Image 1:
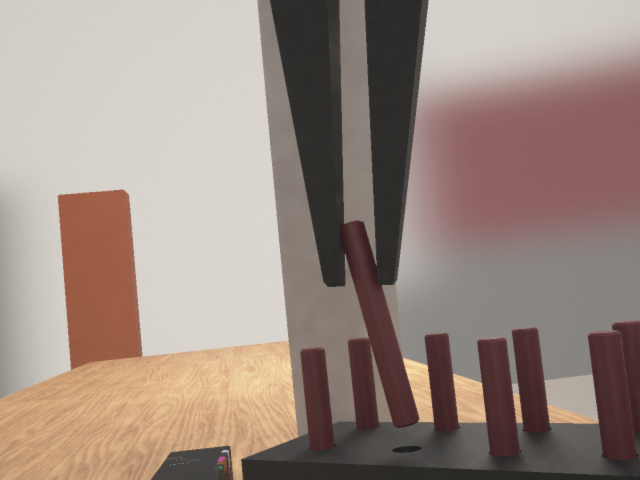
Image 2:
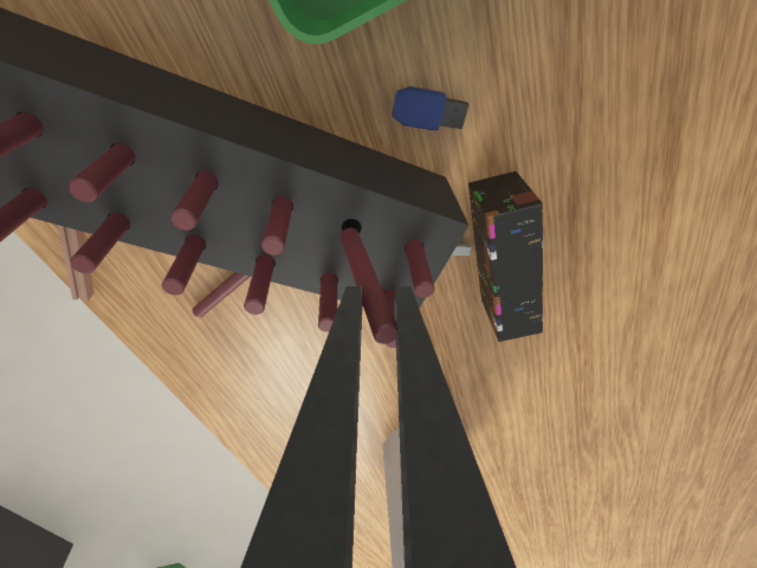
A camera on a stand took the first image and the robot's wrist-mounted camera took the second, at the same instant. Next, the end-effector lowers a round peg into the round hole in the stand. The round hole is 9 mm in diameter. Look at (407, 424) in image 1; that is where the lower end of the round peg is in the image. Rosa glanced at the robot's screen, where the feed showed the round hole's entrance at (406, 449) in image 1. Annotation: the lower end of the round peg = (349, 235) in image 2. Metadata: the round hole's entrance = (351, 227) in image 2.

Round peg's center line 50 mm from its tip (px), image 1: (361, 263)
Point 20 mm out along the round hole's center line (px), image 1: (399, 382)
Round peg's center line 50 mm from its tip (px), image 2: (377, 309)
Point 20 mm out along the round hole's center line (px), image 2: (352, 252)
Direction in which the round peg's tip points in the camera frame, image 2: [-0.23, -0.57, 0.79]
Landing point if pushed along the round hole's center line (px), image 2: (349, 227)
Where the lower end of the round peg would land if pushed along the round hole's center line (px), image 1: (409, 449)
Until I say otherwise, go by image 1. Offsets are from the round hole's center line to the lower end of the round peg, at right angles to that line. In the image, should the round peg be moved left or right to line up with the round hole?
Left
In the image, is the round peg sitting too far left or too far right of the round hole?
Right
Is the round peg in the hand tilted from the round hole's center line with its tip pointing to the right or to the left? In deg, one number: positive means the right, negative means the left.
+10
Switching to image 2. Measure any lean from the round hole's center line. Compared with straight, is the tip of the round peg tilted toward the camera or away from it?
The tip is tilted 2° away from the camera.
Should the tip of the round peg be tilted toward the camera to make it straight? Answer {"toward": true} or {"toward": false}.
{"toward": true}
